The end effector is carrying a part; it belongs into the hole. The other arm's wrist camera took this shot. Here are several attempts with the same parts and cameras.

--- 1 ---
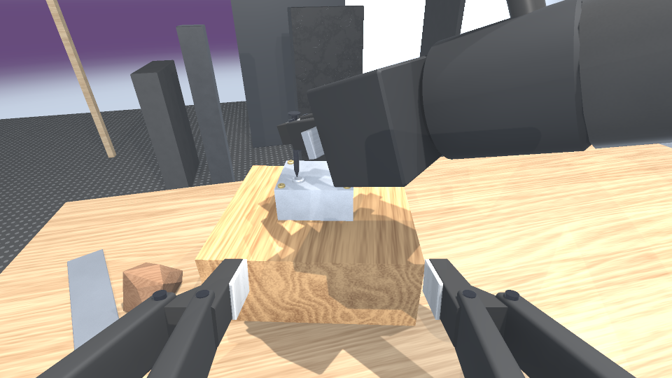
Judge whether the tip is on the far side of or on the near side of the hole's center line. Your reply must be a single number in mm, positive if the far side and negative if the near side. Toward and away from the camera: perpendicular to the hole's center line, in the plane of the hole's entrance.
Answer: 2.1
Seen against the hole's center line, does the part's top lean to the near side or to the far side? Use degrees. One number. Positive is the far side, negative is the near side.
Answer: 1
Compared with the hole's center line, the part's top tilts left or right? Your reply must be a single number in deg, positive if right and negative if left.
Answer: 2

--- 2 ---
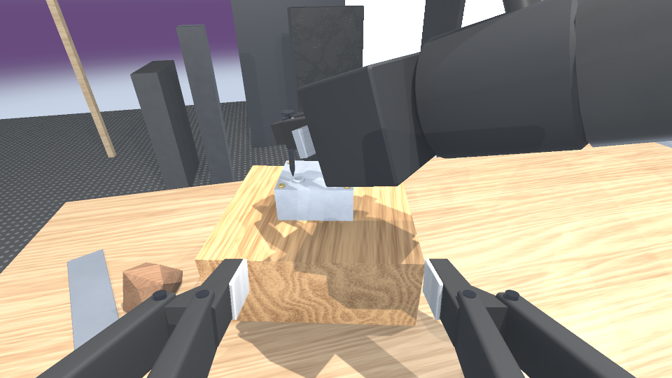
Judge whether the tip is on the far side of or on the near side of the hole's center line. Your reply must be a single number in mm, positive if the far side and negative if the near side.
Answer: 0.0
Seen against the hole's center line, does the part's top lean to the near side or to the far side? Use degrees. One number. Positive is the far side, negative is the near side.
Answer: 0
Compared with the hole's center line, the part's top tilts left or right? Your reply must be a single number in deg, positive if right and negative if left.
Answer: 0

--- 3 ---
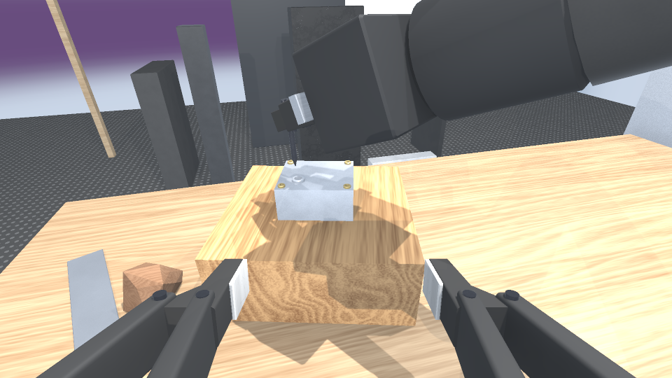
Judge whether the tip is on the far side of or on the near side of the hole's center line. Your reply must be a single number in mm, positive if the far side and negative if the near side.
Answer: 4.1
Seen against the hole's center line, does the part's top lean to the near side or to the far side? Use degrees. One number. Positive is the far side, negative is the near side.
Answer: 4
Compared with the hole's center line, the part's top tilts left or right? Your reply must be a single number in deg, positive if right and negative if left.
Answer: -2

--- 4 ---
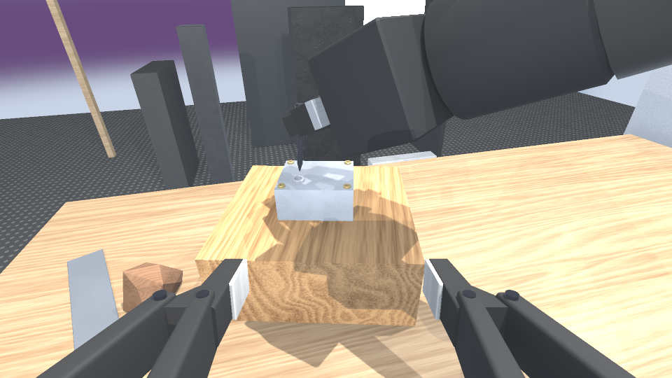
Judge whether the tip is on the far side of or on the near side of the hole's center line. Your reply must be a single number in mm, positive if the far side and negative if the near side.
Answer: -0.4
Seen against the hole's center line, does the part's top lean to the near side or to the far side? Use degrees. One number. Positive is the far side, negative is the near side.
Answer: 6
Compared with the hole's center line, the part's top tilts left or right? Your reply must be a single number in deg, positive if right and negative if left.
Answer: 6

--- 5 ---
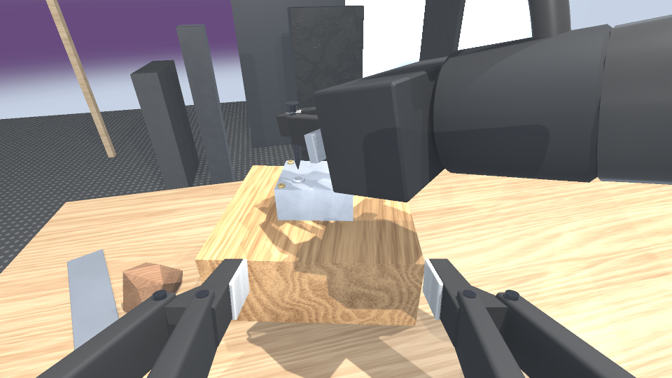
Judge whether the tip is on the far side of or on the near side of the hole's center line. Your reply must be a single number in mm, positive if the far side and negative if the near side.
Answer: -1.7
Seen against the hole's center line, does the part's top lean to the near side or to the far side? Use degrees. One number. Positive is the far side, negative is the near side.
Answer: 0
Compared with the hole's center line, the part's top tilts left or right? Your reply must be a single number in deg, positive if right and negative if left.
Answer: 0

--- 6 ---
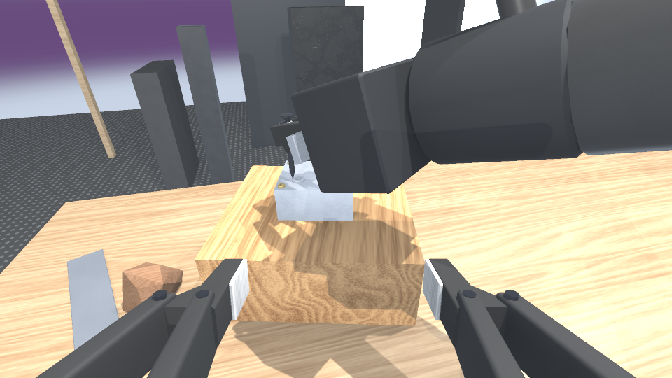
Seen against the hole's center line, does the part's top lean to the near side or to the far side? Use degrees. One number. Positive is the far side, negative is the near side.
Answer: 0
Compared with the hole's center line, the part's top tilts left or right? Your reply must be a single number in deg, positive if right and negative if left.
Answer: 0
